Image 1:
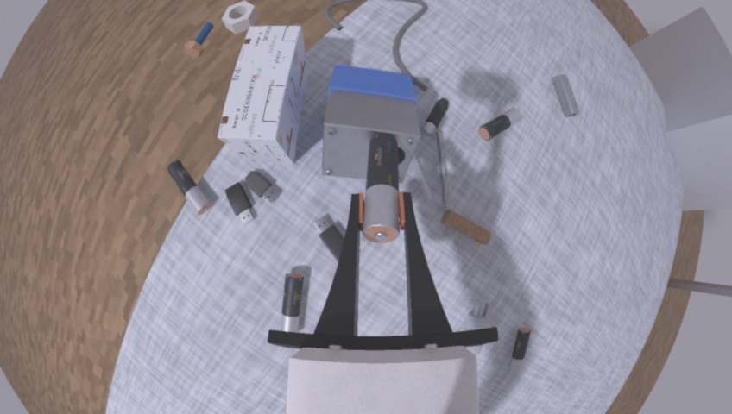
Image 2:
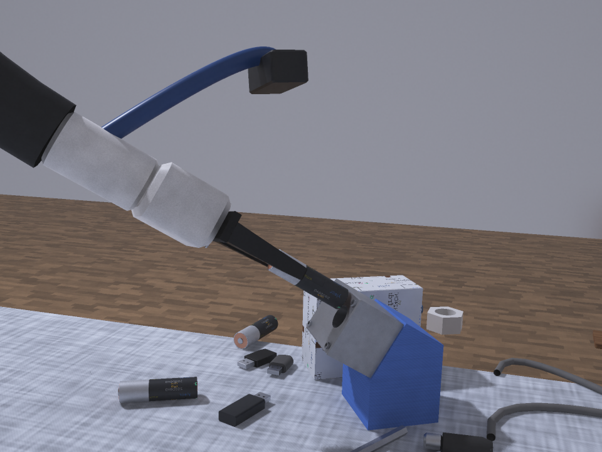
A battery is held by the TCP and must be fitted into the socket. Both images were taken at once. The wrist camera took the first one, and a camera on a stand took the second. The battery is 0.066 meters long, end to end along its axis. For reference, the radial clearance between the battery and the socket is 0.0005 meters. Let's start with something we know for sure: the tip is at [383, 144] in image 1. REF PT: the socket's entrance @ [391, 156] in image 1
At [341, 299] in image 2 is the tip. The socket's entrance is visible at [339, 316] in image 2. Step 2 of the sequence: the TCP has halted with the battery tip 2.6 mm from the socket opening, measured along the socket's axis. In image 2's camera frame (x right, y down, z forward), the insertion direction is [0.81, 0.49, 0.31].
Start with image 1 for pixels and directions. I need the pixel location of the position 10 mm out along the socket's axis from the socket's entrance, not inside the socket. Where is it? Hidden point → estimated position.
[392, 167]

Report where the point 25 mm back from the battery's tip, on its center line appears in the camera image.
[382, 173]

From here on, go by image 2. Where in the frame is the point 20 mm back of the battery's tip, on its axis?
[321, 287]

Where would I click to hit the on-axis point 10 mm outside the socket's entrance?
[329, 310]

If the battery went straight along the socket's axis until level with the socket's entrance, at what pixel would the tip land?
[344, 300]

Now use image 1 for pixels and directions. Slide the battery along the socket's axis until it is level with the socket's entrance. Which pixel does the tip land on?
[383, 142]

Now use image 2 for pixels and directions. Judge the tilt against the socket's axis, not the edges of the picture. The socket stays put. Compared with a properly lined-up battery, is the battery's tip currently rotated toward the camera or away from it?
The tip is rotated 2.6° toward the camera.

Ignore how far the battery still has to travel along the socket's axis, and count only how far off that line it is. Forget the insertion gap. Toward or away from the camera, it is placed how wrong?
Too far away from the camera

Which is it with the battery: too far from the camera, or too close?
Too far from the camera, 7 mm.

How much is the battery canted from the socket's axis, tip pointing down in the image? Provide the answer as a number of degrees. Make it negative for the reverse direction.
0.3

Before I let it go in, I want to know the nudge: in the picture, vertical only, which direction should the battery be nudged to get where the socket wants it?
Down

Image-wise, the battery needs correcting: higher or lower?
Lower

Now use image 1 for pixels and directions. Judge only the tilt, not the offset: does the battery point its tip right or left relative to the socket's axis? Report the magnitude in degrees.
2.6 degrees right
